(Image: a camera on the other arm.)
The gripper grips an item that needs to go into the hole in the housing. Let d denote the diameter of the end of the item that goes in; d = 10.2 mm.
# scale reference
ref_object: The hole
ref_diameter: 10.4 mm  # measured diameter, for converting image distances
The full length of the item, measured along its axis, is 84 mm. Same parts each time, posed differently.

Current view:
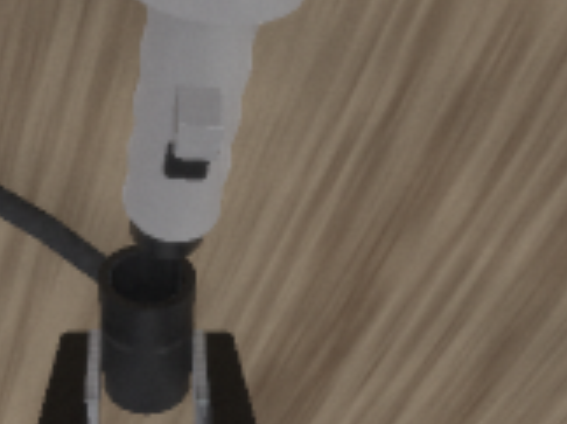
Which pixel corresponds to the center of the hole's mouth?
[147, 275]

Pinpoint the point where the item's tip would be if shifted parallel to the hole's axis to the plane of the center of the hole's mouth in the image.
[165, 275]

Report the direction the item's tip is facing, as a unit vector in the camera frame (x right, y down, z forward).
[-0.10, 0.71, 0.69]

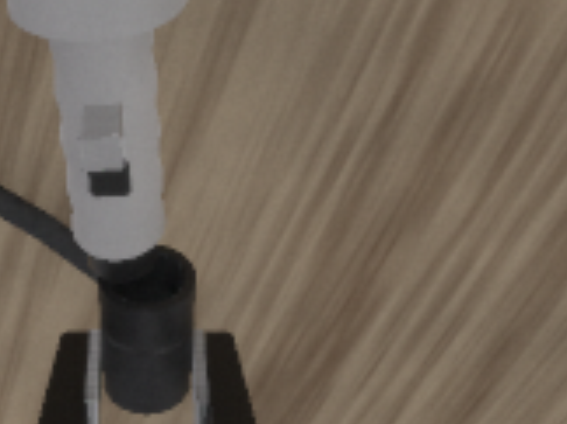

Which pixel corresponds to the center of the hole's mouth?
[147, 275]

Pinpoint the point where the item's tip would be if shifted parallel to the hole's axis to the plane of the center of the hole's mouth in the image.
[122, 261]

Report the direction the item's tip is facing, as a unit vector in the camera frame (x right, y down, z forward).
[0.06, 0.78, 0.62]

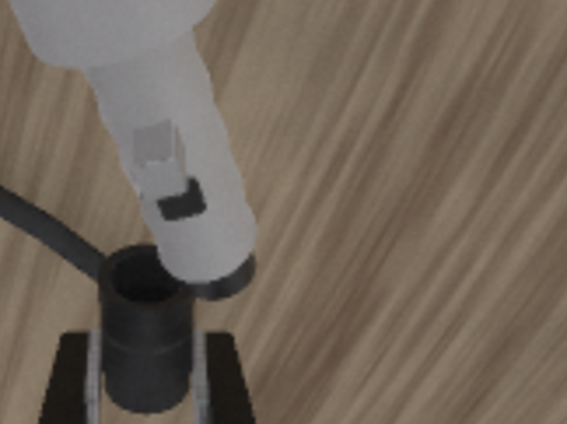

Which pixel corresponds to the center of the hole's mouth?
[147, 275]

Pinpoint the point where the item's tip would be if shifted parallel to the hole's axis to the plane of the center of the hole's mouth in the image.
[218, 306]

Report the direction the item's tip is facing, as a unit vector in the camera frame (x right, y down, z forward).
[0.30, 0.73, 0.62]

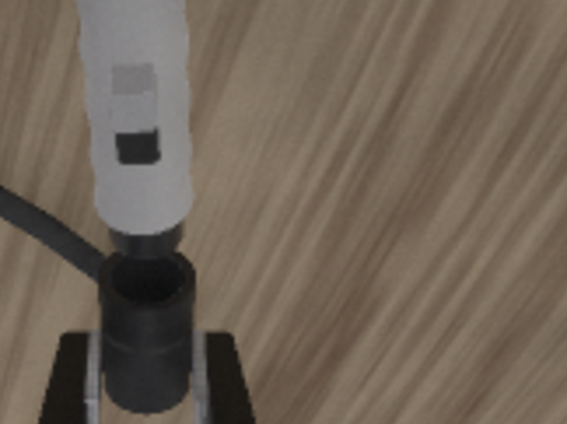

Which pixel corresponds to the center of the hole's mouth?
[147, 275]

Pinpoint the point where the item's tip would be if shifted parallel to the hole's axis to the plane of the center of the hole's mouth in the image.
[146, 275]

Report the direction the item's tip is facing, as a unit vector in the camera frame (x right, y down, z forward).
[0.05, 0.80, 0.60]

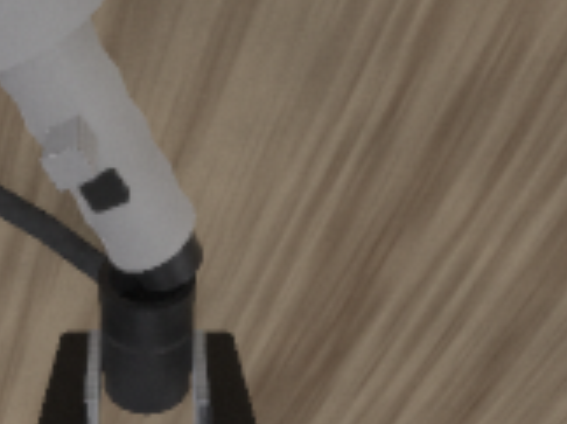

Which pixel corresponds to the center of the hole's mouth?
[147, 275]

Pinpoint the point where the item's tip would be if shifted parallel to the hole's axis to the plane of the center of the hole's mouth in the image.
[171, 277]

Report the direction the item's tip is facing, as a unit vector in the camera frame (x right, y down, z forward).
[0.42, 0.73, 0.53]
